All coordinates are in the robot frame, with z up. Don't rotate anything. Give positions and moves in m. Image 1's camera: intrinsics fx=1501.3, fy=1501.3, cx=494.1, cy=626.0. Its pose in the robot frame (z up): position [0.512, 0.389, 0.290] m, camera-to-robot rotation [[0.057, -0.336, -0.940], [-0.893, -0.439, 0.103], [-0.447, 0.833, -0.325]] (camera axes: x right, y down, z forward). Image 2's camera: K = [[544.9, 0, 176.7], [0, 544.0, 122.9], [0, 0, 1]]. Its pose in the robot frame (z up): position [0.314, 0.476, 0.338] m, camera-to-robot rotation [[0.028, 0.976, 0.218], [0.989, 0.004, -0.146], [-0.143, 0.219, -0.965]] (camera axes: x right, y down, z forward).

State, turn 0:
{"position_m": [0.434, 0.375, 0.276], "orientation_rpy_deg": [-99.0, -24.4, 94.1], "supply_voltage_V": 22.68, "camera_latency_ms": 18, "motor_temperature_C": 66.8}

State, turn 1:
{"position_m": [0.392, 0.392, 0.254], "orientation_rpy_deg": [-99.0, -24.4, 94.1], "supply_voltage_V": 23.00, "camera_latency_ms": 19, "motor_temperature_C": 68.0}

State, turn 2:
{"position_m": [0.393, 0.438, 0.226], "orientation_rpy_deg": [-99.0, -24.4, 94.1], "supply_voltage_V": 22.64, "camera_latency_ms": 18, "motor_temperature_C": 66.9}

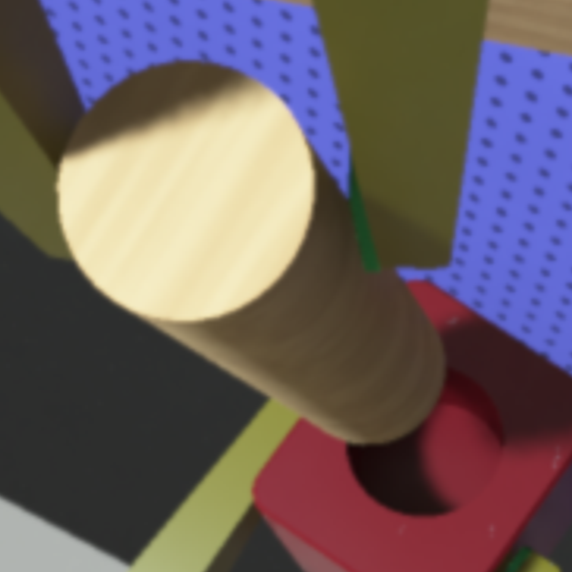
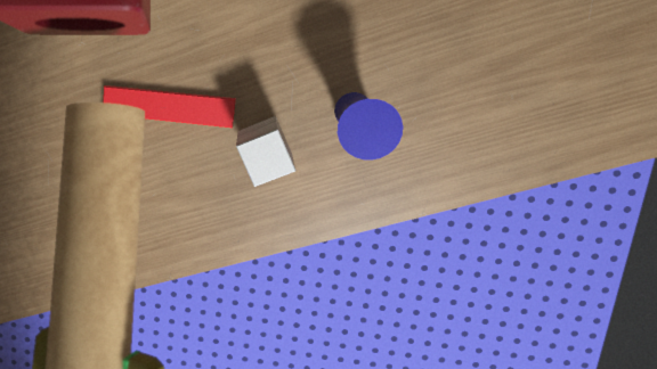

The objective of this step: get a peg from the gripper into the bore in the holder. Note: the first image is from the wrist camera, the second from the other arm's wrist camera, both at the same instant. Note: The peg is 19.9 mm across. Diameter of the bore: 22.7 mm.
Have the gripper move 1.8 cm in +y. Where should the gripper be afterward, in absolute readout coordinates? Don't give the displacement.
[0.393, 0.456, 0.226]
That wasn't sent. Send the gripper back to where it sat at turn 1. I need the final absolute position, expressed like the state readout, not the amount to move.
[0.392, 0.392, 0.254]
